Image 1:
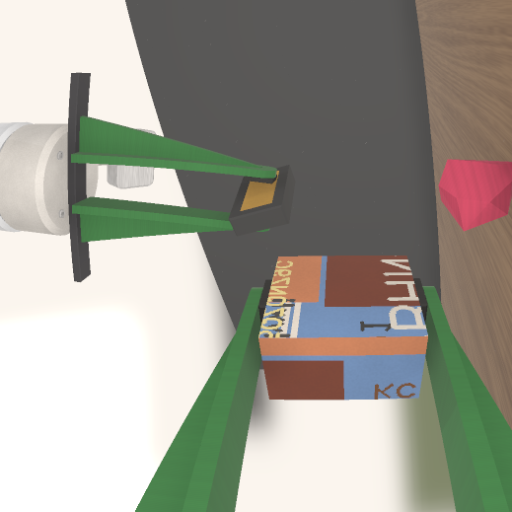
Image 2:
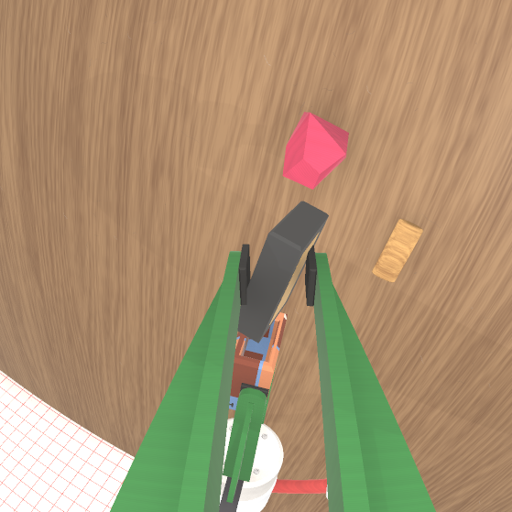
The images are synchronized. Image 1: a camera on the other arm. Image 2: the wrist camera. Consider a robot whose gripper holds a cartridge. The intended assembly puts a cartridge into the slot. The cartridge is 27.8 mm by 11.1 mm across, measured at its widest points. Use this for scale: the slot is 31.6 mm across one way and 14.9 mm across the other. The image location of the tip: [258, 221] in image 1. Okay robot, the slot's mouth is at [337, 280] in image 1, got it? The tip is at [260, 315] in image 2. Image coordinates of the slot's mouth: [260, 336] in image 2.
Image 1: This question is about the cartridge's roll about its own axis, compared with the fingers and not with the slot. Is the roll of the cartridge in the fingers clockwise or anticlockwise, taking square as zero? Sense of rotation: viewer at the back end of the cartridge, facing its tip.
clockwise
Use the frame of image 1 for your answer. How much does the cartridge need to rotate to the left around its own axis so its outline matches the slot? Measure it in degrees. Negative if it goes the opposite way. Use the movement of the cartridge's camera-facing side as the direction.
-14
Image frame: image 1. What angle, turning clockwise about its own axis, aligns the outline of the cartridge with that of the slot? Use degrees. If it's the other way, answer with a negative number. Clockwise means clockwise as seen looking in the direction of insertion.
-14
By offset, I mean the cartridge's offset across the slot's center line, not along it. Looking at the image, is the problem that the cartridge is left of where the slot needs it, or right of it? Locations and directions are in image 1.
It's left of it.
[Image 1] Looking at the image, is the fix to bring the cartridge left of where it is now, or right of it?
The fix is to bring it right.
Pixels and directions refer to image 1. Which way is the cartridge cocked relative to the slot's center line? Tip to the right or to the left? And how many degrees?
right, 3 degrees
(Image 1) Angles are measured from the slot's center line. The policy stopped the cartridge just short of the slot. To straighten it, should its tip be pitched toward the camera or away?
Its tip should be pitched toward the camera.
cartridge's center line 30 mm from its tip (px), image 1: [266, 191]
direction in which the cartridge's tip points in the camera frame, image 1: [0.03, 0.69, -0.72]
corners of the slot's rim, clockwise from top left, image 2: [253, 314], [278, 320], [268, 361], [240, 354]
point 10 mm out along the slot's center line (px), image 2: [263, 324]
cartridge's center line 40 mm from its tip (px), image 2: [296, 234]
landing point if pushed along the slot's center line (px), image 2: [246, 392]
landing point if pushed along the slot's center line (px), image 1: [235, 279]
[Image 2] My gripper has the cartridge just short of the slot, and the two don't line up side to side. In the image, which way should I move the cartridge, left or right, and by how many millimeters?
Right, 1.7 mm
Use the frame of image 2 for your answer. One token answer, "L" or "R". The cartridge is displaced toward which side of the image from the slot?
L
